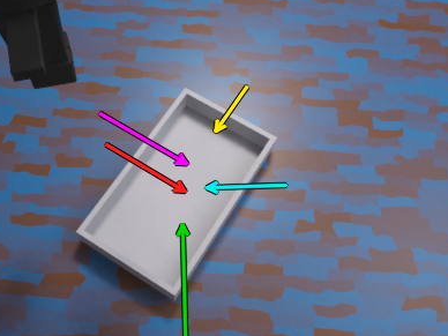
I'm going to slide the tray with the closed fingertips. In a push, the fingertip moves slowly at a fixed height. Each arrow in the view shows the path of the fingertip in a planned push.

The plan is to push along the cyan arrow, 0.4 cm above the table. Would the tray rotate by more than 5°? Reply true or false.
true
